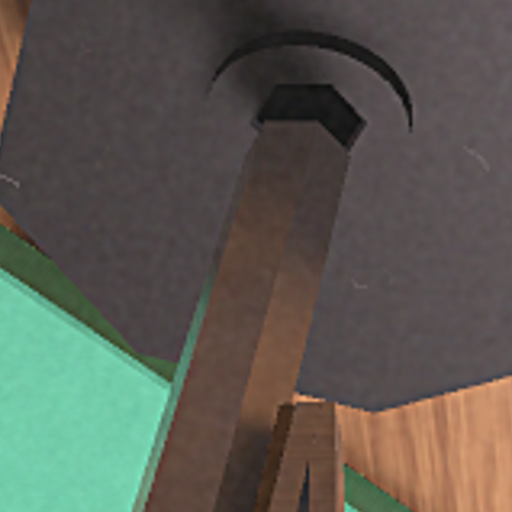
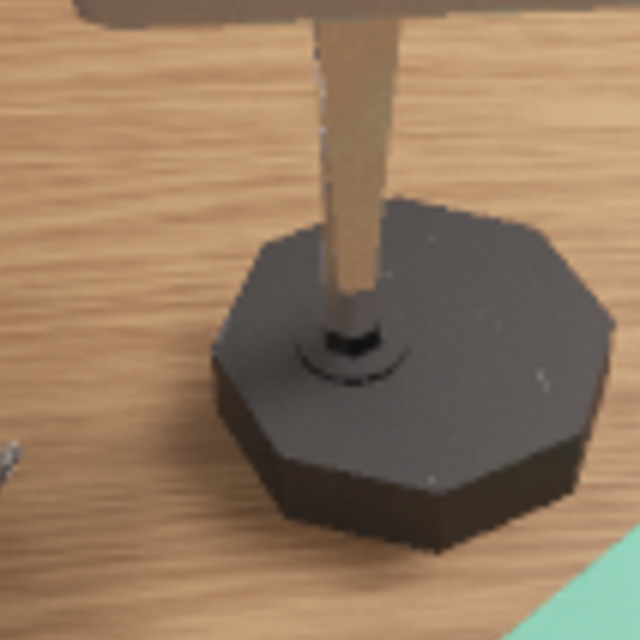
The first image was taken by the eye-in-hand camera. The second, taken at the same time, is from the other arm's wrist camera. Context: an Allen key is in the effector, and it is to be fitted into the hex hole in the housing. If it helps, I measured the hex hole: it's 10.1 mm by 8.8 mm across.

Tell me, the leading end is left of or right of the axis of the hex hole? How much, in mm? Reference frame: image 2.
0.1 mm left
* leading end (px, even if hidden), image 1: (299, 151)
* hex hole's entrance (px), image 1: (308, 122)
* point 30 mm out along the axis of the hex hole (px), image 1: (232, 392)
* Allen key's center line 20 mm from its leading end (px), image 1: (250, 326)
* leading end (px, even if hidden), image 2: (351, 320)
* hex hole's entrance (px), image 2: (352, 335)
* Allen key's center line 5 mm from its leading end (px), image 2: (351, 300)
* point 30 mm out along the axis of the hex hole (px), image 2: (351, 208)
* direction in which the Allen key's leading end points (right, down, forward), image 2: [-0.09, 0.67, 0.73]
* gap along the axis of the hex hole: 3.8 mm
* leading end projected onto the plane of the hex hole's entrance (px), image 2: (352, 335)
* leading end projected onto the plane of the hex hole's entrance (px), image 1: (307, 121)
